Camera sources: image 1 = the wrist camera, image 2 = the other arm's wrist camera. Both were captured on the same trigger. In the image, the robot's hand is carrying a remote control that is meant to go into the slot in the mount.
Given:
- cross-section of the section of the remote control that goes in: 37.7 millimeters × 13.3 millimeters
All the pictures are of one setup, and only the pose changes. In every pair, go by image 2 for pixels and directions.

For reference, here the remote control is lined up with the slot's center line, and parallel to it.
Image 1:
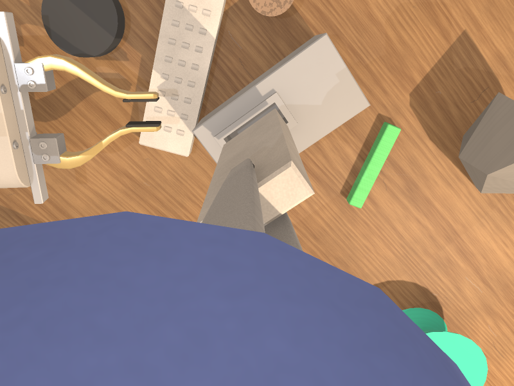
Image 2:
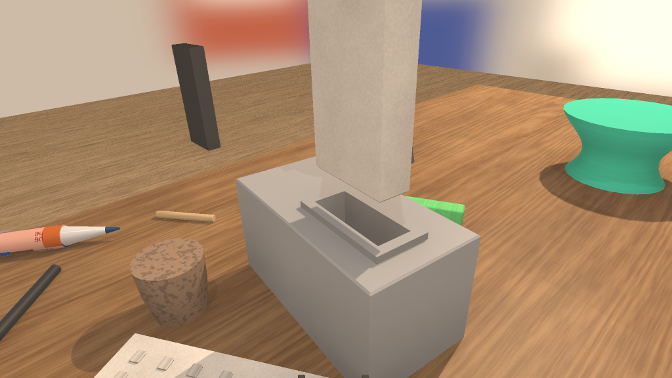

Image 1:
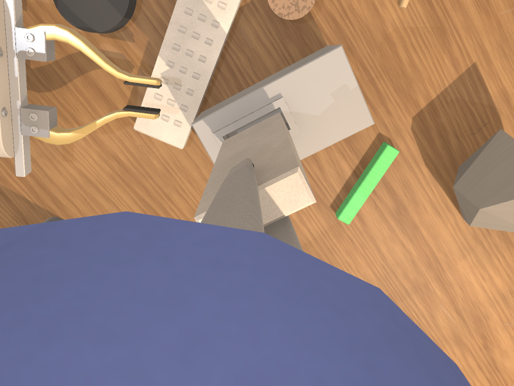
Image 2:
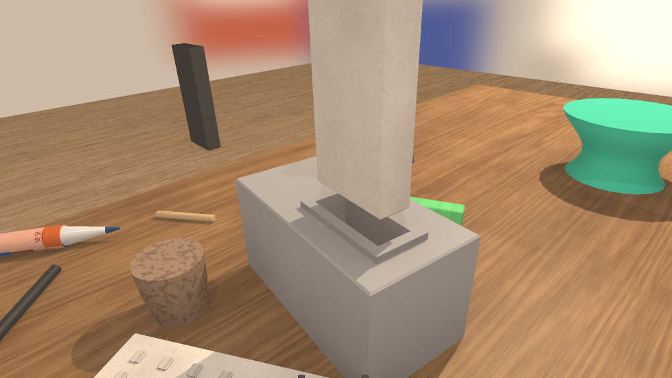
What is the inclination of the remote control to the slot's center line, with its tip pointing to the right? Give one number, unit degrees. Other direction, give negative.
0.2
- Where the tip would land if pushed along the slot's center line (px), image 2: (360, 215)
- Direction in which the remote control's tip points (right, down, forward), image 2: [0.03, 0.89, 0.46]
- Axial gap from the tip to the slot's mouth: 9 mm

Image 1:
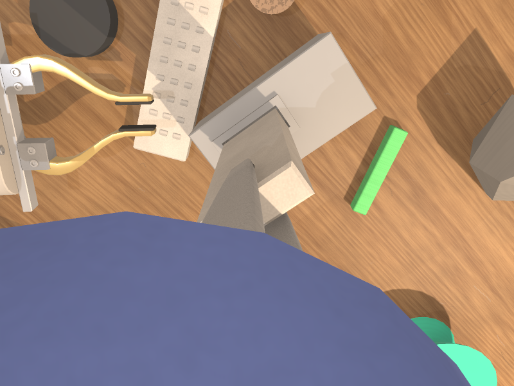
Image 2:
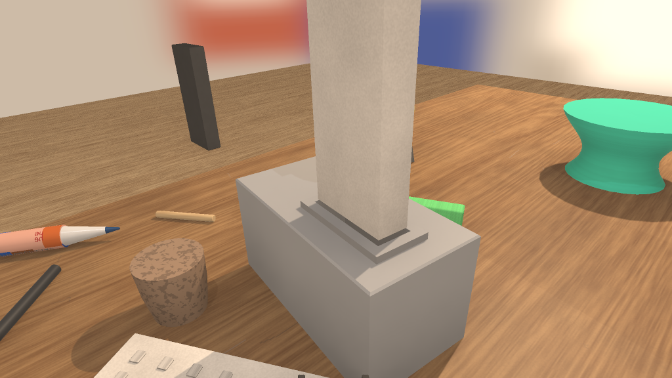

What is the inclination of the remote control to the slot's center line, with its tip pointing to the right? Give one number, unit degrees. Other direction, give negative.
0.3
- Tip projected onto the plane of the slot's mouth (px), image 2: (359, 215)
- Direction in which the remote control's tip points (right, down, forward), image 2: [0.03, 0.89, 0.46]
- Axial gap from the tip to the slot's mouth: 0 mm

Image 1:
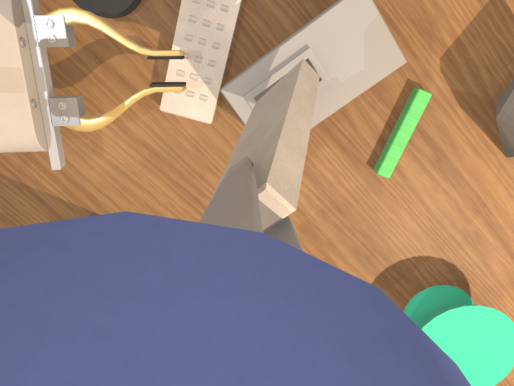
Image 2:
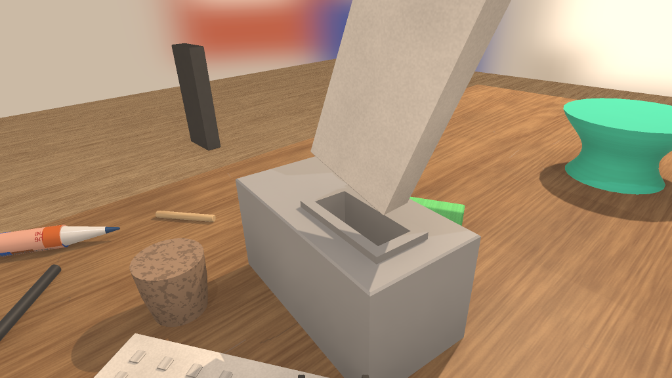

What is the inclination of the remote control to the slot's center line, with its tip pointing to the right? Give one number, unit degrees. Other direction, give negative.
-17.3
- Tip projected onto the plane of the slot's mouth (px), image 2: (356, 217)
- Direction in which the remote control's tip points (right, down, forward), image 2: [-0.26, 0.75, 0.61]
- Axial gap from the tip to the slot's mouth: 16 mm
